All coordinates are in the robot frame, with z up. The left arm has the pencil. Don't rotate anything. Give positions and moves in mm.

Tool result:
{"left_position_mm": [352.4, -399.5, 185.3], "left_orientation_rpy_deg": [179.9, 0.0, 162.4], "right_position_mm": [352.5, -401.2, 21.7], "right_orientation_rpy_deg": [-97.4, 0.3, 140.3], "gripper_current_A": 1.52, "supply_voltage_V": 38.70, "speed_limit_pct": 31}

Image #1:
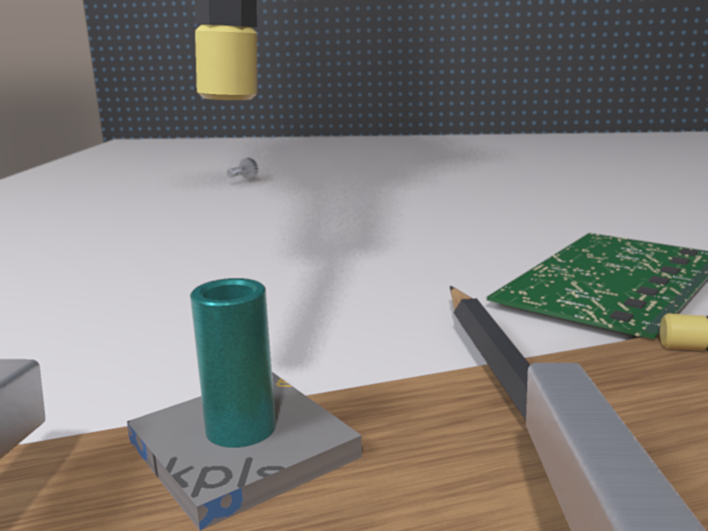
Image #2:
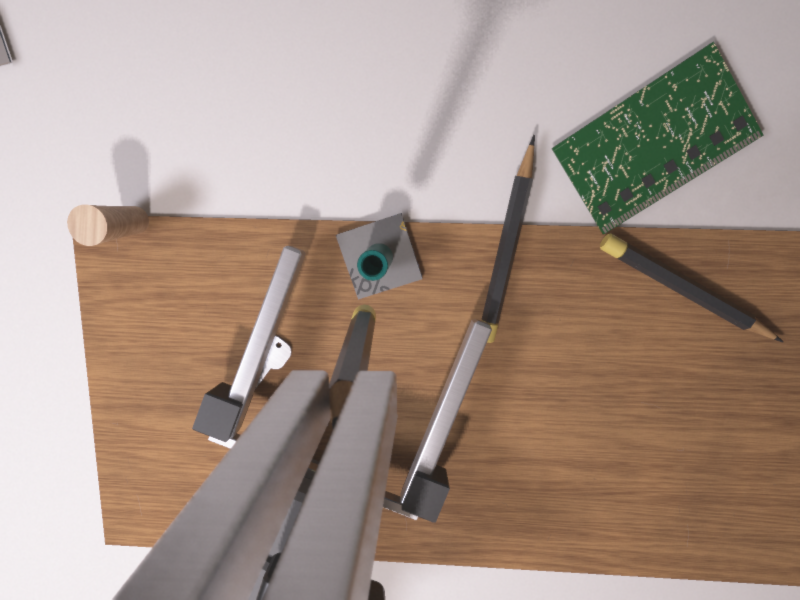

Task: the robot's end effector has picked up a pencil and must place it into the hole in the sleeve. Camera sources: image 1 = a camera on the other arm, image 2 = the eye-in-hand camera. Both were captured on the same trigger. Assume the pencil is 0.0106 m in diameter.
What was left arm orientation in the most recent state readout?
[179.9, 0.0, 162.4]
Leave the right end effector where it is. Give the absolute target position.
[352.5, -401.2, 21.7]
